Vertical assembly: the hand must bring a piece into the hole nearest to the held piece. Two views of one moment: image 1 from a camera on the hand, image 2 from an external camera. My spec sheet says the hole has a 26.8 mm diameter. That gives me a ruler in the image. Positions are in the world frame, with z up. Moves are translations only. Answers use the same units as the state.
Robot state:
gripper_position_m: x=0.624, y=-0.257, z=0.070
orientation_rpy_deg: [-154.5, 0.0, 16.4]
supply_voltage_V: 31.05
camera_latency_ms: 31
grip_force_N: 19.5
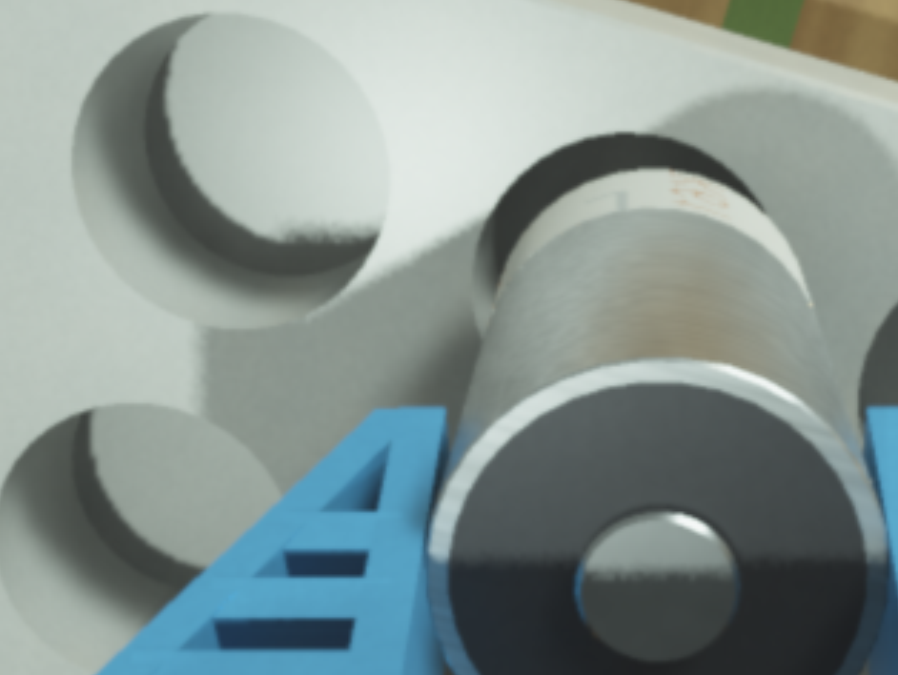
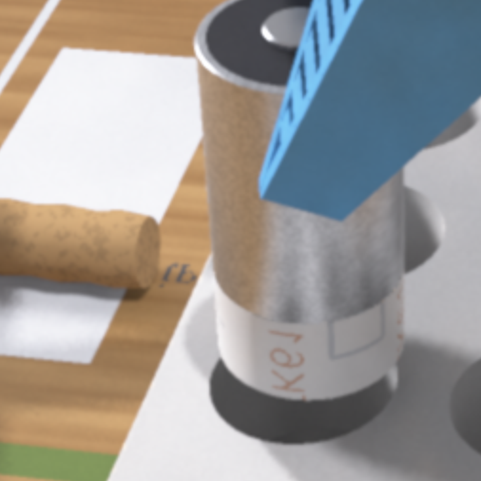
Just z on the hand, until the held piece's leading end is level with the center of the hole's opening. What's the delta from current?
x=0.000, y=0.000, z=-0.005
